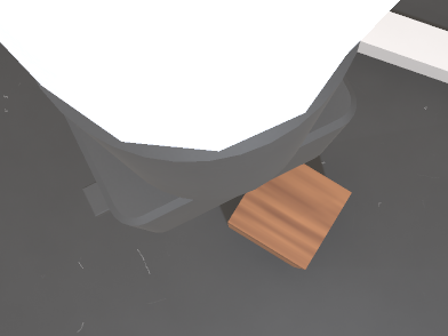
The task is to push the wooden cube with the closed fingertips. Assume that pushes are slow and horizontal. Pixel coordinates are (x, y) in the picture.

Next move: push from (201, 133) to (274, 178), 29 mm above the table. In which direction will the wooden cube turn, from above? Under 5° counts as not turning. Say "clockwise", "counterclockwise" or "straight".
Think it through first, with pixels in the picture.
In the picture, it goes mostly right.
The center of mass is at (284, 211).
The push's line passes above the center of mass.
Pushing right, above the center of mass, turns it clockwise.
Answer: clockwise
